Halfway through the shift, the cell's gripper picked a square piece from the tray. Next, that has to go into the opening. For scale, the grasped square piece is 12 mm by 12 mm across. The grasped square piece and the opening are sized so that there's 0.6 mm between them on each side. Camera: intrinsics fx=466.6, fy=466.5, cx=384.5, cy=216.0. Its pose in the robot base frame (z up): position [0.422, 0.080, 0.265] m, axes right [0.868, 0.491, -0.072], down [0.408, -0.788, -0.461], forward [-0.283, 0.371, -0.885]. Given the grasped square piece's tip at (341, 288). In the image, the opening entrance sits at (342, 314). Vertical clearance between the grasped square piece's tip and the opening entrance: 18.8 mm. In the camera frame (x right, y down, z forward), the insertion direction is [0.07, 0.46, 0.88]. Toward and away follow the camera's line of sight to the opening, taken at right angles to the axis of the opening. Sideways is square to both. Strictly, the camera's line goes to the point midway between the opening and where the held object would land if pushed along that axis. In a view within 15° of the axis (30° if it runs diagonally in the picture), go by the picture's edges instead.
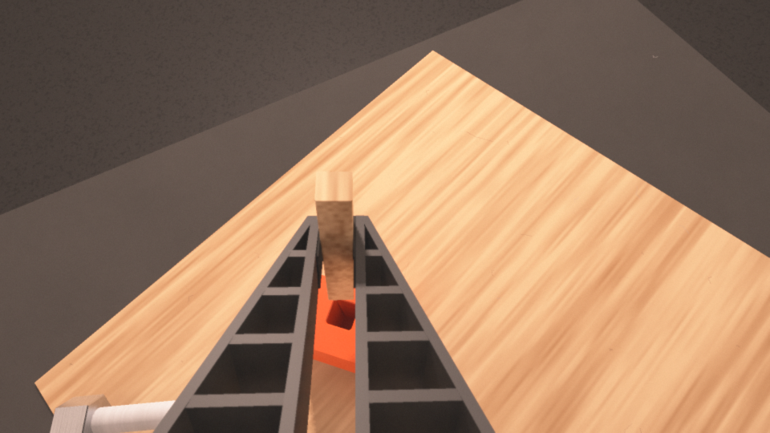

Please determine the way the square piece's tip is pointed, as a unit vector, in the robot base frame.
[-0.05, -0.15, -0.99]
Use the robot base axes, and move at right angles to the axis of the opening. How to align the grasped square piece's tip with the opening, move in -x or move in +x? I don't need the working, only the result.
+x
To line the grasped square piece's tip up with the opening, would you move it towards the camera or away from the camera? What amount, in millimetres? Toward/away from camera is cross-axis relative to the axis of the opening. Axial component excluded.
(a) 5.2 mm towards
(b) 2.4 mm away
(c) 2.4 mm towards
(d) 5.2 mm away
a
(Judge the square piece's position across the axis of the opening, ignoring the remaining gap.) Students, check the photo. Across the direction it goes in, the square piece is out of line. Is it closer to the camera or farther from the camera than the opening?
Farther
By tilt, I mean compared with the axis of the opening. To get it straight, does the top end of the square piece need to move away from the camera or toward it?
Toward
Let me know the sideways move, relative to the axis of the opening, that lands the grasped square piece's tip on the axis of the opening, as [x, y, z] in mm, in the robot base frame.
[1.7, -7.1, 0.0]
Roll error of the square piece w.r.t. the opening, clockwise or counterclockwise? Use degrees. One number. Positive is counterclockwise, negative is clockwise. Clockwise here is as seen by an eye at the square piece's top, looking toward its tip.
20
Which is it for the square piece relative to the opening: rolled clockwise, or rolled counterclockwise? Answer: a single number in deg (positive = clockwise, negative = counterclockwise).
-20
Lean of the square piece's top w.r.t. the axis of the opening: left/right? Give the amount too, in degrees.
right, 9°
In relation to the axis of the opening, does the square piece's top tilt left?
no
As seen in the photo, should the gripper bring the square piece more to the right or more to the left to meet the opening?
It should bring it more to the left.
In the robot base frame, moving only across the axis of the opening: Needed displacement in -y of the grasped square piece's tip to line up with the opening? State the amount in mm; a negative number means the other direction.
7.1
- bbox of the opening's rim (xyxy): [325, 297, 359, 330]
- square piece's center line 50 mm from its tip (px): (337, 232)
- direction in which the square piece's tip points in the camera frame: [-0.05, 0.55, 0.83]
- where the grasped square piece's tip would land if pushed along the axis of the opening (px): (347, 300)
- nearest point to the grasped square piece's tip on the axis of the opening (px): (336, 302)
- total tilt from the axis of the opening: 9°
